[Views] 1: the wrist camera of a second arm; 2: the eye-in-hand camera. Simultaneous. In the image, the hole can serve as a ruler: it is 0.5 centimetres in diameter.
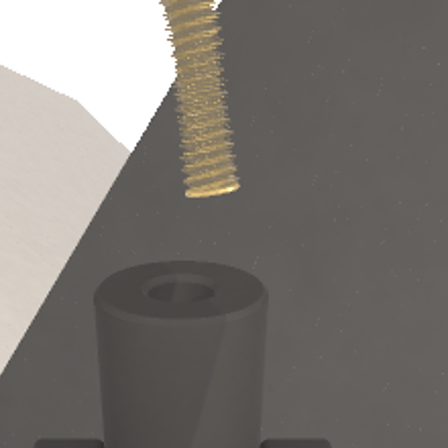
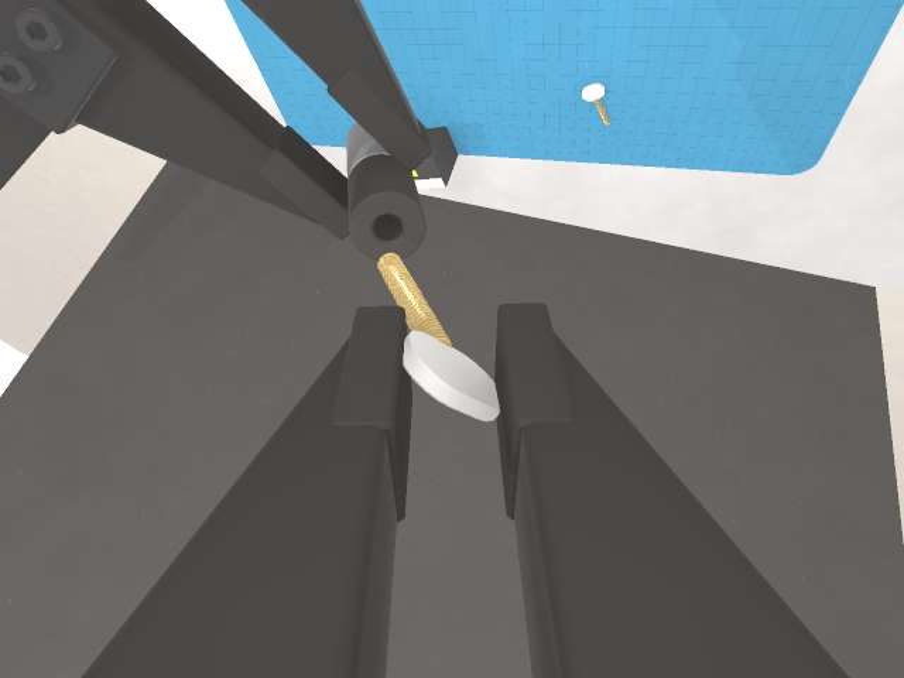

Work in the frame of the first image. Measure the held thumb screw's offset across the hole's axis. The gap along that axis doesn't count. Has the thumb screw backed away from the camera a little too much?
Yes

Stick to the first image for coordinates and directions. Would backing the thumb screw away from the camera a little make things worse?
Yes

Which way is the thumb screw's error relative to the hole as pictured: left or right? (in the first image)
Right

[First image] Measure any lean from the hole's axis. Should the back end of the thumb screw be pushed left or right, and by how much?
Right, 8°

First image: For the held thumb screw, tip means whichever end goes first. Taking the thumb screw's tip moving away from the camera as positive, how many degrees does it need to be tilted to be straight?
8°
